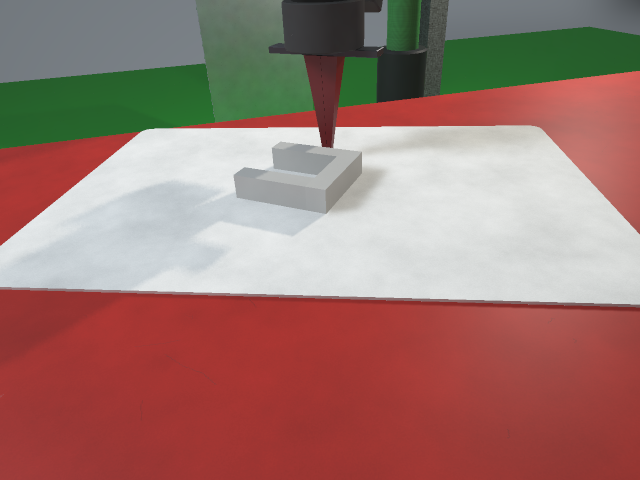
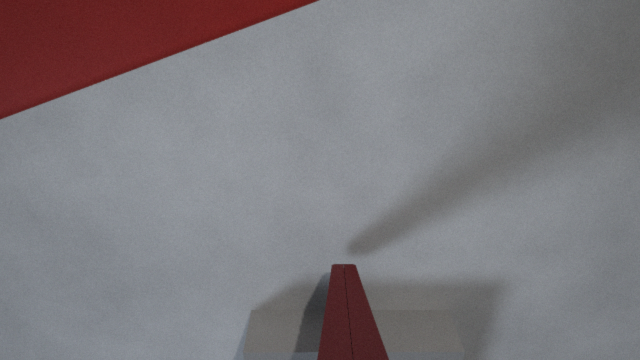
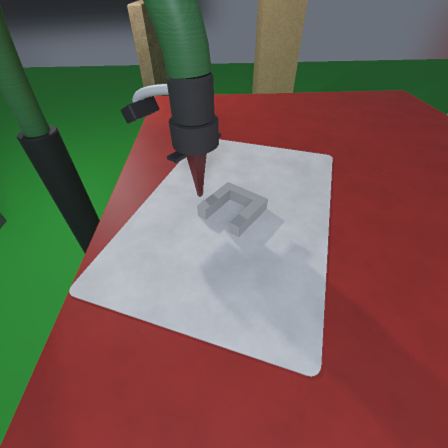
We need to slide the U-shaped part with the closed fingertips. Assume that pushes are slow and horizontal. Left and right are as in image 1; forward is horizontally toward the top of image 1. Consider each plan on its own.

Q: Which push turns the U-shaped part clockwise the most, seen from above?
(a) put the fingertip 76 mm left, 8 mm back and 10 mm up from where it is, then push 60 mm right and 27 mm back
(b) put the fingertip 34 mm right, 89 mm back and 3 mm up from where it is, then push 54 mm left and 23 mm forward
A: (a)

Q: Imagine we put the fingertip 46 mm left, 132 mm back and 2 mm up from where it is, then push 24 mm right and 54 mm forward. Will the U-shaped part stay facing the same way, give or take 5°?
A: Yes.

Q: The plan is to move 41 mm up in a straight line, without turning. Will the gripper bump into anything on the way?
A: No.

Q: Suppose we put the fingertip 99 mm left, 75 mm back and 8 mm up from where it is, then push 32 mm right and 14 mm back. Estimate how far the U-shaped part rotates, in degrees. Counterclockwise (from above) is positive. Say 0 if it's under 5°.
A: 10

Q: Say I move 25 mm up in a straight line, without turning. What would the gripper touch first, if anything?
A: Nothing

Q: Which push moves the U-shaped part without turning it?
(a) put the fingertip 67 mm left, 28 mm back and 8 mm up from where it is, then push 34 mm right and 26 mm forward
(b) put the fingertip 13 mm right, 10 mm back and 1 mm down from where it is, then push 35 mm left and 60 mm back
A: (b)

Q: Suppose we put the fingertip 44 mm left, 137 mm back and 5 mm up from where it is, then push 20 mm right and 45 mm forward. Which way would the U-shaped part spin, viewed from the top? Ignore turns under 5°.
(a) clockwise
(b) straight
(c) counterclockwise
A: b

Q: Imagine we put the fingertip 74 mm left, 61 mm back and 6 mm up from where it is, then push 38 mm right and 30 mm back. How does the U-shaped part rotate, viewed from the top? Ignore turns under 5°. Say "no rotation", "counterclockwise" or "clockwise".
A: counterclockwise

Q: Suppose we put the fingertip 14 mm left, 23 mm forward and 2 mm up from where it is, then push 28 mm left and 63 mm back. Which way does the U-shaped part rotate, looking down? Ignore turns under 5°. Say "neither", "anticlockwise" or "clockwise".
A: anticlockwise

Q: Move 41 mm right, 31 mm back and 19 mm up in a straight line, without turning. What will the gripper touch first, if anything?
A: Nothing
